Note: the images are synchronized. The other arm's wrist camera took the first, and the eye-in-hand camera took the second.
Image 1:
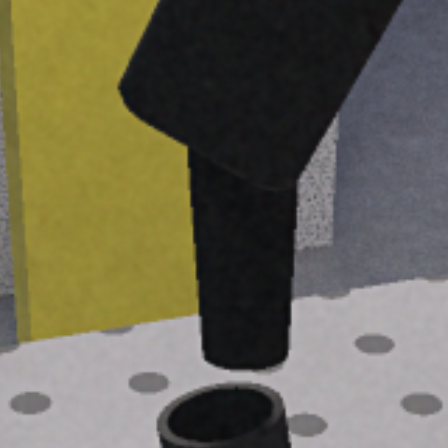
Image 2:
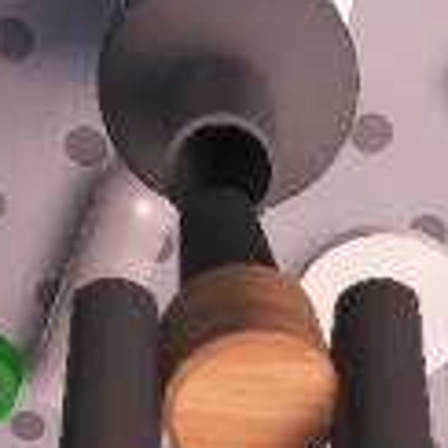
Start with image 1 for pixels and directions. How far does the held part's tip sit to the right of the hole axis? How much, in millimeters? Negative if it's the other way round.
+4.3
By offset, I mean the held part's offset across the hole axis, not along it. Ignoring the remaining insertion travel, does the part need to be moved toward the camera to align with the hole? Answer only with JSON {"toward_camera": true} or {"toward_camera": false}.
{"toward_camera": false}
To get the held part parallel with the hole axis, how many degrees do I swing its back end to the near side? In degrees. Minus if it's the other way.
+3
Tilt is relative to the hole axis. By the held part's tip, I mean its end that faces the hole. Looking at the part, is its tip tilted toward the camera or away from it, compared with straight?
toward
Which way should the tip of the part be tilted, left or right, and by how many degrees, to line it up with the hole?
Right, 9 degrees
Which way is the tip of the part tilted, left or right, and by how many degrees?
Left, 9 degrees
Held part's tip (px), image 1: (245, 353)
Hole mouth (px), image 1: (220, 413)
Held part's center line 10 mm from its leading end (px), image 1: (244, 272)
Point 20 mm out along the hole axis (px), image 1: (191, 261)
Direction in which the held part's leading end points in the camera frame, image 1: [0.03, 0.84, 0.54]
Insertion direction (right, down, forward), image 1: [0.17, 0.79, 0.59]
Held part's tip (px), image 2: (218, 224)
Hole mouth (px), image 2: (221, 172)
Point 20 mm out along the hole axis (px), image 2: (218, 217)
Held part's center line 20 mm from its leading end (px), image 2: (232, 298)
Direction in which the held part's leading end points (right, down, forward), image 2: [-0.10, -0.48, 0.87]
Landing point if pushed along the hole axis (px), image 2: (219, 206)
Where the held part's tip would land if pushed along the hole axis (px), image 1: (256, 413)
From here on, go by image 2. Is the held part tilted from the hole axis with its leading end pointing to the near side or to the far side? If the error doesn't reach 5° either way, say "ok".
Near side
